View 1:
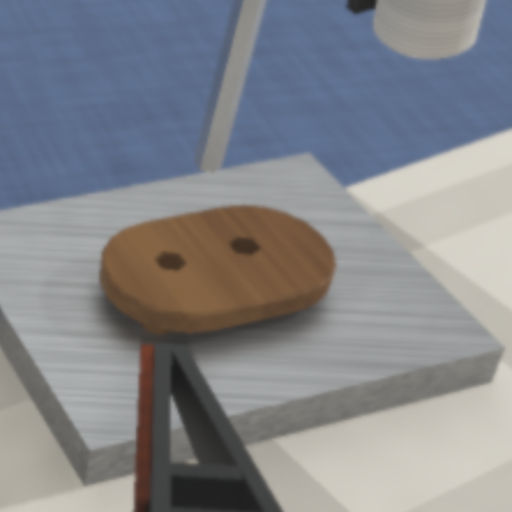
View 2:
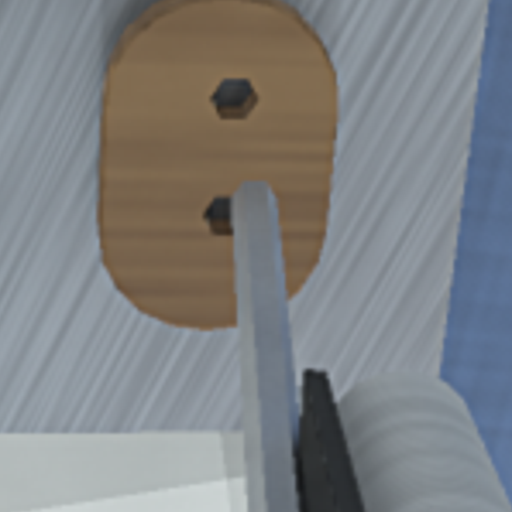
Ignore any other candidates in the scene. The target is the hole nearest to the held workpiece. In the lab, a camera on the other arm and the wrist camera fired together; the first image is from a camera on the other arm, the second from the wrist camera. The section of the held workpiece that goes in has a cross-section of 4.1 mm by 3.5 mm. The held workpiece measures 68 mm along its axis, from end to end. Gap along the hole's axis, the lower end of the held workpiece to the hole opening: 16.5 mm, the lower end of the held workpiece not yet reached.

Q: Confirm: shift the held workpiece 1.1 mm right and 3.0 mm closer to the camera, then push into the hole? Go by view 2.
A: Not yet. Swing the held workpiece's rear end 5 degrees right and 2 degrees farther from the camera, pivoting on its tip. Then make that move, and push it straight in.
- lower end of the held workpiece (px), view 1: (207, 165)
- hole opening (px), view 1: (170, 261)
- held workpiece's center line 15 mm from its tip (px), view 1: (229, 78)
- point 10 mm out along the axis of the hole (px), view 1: (180, 206)
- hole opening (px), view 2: (234, 99)
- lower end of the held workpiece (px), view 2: (253, 197)
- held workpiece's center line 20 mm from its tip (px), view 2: (261, 298)
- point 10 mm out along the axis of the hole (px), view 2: (247, 138)
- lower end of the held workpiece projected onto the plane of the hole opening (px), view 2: (232, 128)
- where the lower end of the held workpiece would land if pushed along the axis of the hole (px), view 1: (189, 257)
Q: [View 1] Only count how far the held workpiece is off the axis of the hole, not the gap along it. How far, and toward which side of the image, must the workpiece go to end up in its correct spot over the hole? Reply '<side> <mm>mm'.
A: left 2.6mm
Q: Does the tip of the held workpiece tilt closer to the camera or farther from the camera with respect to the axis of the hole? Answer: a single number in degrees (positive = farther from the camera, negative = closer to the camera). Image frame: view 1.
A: 5
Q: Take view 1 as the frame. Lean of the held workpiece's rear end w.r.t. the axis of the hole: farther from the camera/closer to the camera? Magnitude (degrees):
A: 5 degrees closer
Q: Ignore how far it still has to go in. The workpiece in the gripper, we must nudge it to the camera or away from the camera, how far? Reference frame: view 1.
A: To the camera, 1.8 mm.
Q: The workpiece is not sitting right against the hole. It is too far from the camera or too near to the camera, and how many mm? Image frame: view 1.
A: Too far from the camera, by 1.8 mm.
